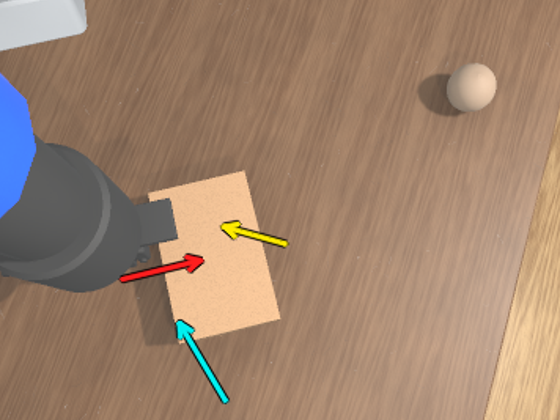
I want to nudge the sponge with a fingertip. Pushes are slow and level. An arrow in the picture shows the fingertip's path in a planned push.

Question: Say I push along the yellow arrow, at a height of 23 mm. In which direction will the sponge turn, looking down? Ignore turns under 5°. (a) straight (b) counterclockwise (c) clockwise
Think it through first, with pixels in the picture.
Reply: The push goes from (285, 243) to (224, 226).
In the picture, it goes mostly left.
The center of mass is at (215, 258).
The push's line passes above the center of mass.
Pushing left, above the center of mass, turns it counterclockwise.
Answer: b
